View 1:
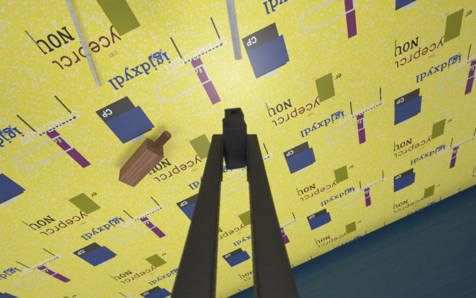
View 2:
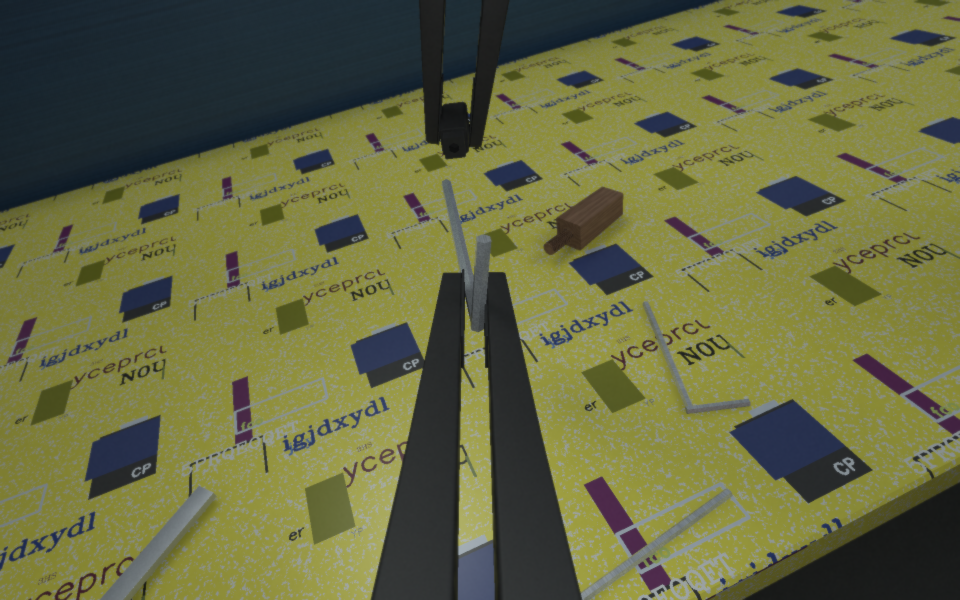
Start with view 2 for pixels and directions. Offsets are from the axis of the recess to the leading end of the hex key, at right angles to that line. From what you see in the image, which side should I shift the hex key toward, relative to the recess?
The right
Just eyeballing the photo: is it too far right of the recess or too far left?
It's too far left.
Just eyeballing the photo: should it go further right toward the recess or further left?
It should go further right.
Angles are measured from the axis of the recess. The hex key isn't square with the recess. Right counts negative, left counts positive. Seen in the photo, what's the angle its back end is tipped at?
-8°
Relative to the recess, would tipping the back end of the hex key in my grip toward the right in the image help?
No
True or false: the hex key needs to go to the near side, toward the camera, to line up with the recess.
True
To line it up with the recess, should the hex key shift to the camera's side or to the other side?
the camera's side
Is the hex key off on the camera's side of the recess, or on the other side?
the other side
